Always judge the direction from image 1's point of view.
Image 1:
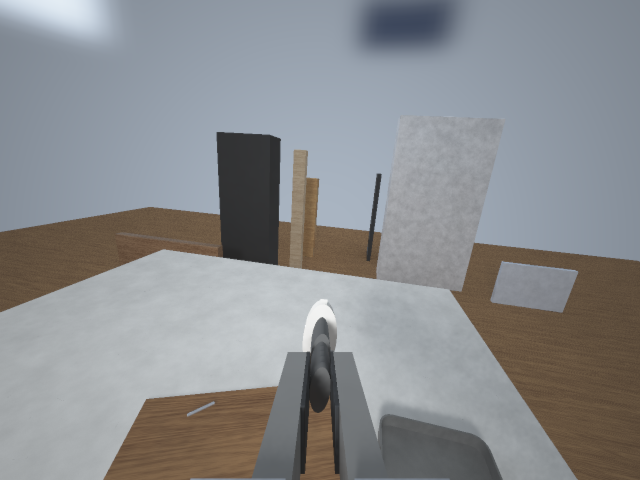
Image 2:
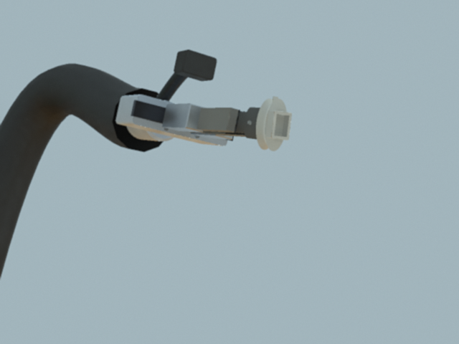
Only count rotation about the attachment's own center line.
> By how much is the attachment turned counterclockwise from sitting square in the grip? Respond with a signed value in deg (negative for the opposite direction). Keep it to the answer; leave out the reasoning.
-7
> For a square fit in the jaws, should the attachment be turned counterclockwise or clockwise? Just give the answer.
Counterclockwise
